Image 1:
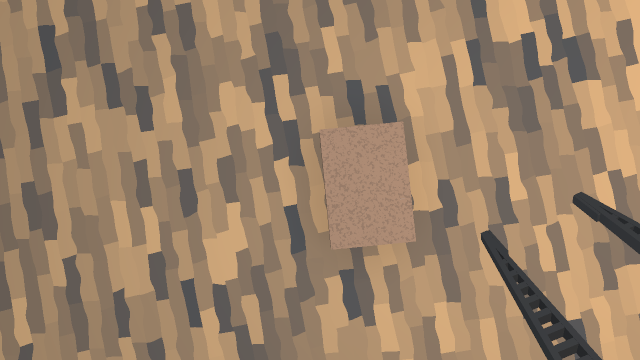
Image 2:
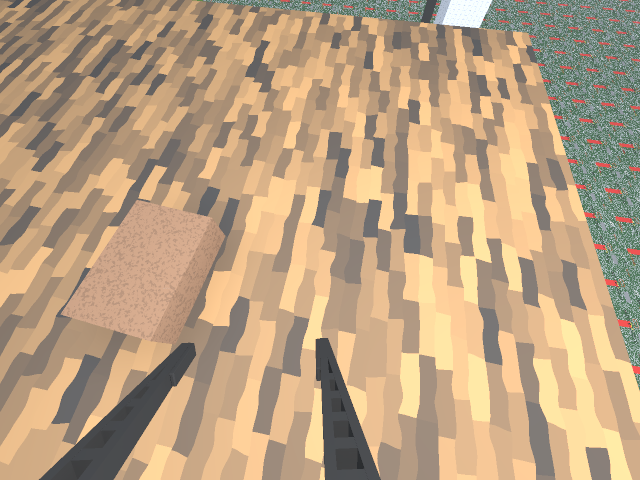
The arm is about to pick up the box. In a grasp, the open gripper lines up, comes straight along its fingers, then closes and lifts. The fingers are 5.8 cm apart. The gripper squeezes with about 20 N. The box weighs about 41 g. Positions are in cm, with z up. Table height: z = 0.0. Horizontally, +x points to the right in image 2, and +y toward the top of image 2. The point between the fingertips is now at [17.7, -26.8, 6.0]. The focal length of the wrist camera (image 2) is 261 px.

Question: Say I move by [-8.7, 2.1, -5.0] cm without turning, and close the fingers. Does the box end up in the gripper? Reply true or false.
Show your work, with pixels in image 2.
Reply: Open fingertips: [106, 319] and [191, 316]
Their height above the table: 1.0 cm
Way in: a finger hits the box at [93, 322].
Answer: false

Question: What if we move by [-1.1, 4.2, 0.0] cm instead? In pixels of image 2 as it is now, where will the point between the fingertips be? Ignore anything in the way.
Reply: [244, 264]

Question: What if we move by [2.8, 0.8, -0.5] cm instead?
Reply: [314, 330]

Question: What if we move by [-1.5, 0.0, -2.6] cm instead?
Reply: [239, 348]
